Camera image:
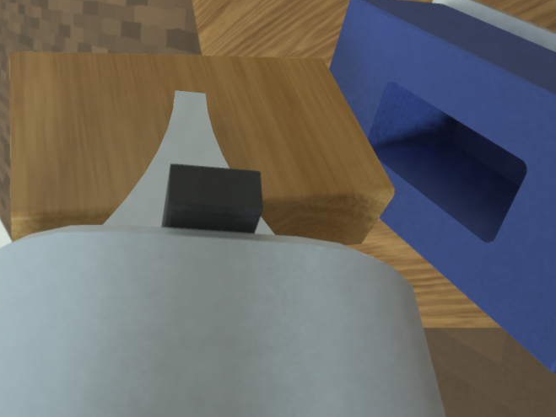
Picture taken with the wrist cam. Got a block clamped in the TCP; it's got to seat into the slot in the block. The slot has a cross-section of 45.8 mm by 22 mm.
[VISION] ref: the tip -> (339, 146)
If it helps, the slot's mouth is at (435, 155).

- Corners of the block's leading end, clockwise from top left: (321, 55), (396, 191), (359, 246), (297, 112)
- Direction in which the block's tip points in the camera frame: [0.94, -0.02, 0.34]
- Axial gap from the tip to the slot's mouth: 2.49 cm
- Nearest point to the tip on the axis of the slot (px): (361, 162)
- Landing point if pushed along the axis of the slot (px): (412, 140)
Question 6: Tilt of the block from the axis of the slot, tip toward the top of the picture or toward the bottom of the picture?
Down
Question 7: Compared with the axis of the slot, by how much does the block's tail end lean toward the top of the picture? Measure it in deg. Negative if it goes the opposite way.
+2
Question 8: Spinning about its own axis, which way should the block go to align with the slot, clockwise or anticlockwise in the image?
It should go anticlockwise.
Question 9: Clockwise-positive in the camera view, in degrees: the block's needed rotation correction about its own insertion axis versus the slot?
-17°
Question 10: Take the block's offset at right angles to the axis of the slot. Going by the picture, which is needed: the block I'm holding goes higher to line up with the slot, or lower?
lower
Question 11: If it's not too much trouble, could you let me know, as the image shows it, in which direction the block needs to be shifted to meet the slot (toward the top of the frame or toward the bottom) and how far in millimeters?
Toward the bottom of the frame, 4.3 mm
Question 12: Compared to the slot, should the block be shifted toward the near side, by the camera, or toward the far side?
Toward the near side, 6.8 mm.
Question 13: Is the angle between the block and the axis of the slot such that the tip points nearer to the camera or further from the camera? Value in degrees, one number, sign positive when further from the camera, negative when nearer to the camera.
-11
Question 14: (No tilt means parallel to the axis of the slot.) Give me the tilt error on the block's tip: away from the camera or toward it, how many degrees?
Toward the camera, 11°
